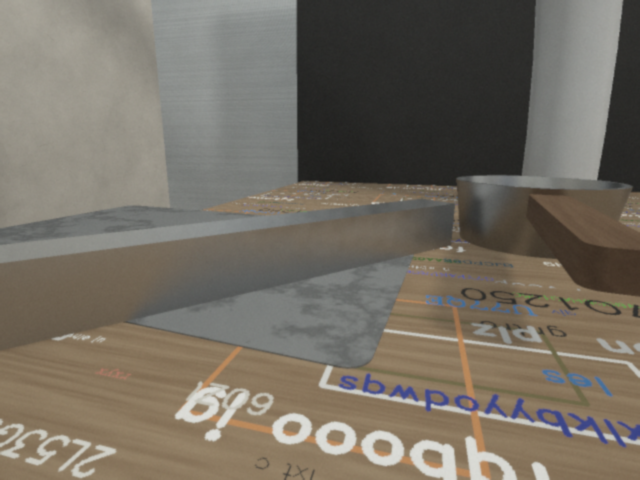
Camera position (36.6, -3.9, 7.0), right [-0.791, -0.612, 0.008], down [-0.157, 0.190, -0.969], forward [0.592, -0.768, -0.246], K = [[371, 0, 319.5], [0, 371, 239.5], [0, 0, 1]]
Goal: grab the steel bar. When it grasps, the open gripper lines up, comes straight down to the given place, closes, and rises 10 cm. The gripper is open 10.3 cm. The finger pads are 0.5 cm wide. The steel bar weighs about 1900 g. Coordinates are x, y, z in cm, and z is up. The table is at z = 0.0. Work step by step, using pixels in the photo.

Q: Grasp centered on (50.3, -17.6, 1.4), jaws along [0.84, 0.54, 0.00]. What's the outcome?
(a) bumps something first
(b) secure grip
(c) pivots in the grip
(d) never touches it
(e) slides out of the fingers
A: Open fingertips: (181, 249) and (369, 255)
Their height above the table: 1.4 cm
Way in: clear.
The fingers overlap it by 1.7 cm from their tips.
They meet a corner or a slope.
That's too steep for friction to hold.
Answer: e
